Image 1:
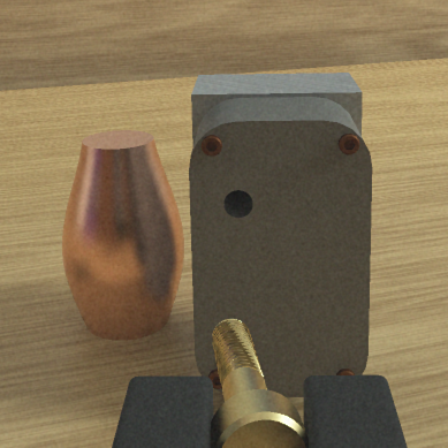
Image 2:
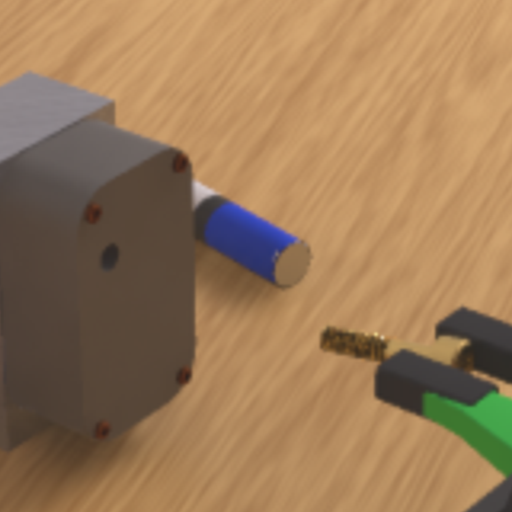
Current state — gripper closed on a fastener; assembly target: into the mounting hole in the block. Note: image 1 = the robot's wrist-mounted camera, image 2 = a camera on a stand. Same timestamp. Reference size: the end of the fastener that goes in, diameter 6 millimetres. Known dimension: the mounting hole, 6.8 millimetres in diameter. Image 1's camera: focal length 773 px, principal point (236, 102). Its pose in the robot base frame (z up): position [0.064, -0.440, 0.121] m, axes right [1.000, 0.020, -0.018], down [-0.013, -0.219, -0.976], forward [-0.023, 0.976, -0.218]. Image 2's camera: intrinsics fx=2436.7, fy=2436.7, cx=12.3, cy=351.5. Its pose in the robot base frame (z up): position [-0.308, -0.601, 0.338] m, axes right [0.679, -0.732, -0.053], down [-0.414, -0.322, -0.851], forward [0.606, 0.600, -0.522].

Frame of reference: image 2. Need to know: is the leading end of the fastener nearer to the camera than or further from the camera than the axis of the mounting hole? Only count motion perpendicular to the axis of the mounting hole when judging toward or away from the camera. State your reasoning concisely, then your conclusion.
Image 2: tip at (325, 337), mounting hole at (109, 257)
Image 1: tip at (230, 335), mounting hole at (238, 204)
Let g be the gap along the axis, d the offset away from image 2's camera, and s the offset downward in image 2
s ≈ -1.0 mm
In image 2 it looks 50.0 mm out along the axis: 0.81 g + 0.58 d = 50.0
In image 1 it looks -0.2 mm across the axis (right is positive): 0.84 d - 0.55 s = -0.2
Solving: g = 62.4 mm, d = -0.9 mm
=> nearer
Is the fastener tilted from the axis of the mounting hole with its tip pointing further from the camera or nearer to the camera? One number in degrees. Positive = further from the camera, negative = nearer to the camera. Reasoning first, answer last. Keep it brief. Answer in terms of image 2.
If it were straight, the fastener would be seen about 60° from end-on
It's seen about 64° from end-on
Its tail end leans 64 - 60 = 4° further from the camera, so its tip points nearer to the camera
=> -4
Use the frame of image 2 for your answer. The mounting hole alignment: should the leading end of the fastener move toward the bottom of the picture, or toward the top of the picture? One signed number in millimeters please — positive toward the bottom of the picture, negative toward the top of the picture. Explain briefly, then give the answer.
Tip at (325, 337), mounting hole at (109, 257)
Gap along the axis ≈ 62.1 mm
Pushed straight in, it lands at (109, 252)
Its miss has a component of 4.3 px toward the top of the picture
Scale that way ≈ 4.3 px/mm
Offset = 4.3 / 4.3 = 1.0 mm
=> 1.0
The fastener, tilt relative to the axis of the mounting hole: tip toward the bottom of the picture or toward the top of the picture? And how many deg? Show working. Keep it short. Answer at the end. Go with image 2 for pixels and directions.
Tip at (325, 337)
30 mm back along its center line: (451, 364)
If it were straight, that would be at (440, 383)
The difference has a component of 21.4 px toward the top of the picture
At about 4.76 px/mm, that's 21.4 / 4.76 = 4.5 mm
Its tail end leans asin(4.5 / 30) = 9° that way, so its tip points toward the bottom of the picture
=> down, 9 deg
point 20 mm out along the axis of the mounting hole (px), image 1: (236, 237)
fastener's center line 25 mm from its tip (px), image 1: (253, 423)
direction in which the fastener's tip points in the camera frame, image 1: [-0.12, -0.13, 0.98]
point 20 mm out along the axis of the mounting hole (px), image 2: (176, 283)
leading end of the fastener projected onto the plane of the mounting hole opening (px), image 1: (237, 198)
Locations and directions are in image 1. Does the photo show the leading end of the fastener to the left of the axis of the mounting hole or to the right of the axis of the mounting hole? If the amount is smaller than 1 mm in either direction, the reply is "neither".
neither
